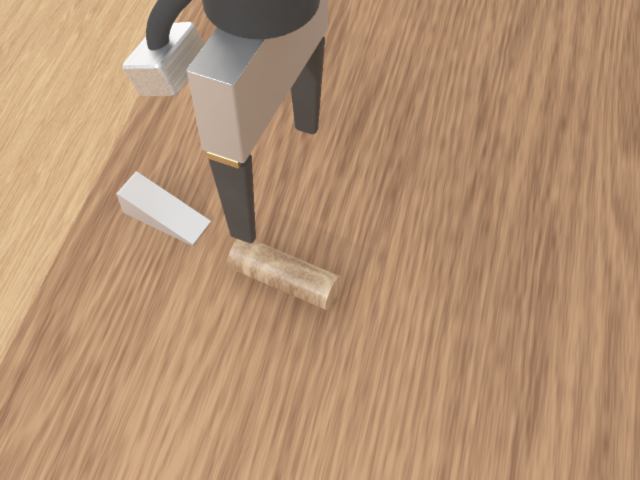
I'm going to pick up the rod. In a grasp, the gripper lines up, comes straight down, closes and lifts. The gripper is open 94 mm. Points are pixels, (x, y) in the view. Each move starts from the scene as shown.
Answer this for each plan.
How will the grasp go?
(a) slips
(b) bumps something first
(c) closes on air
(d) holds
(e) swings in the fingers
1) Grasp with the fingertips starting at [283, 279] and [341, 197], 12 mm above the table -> b
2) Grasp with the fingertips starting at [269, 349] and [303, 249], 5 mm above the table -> d
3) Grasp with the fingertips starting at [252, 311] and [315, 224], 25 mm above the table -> a
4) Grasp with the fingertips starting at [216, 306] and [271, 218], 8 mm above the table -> d
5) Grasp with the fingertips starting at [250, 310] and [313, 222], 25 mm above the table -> a
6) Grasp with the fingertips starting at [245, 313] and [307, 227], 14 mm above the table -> d
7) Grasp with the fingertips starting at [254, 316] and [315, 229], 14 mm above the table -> d
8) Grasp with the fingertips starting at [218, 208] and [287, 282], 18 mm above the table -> b
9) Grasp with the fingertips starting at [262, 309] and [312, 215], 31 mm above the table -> c
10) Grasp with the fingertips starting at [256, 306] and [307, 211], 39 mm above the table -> c
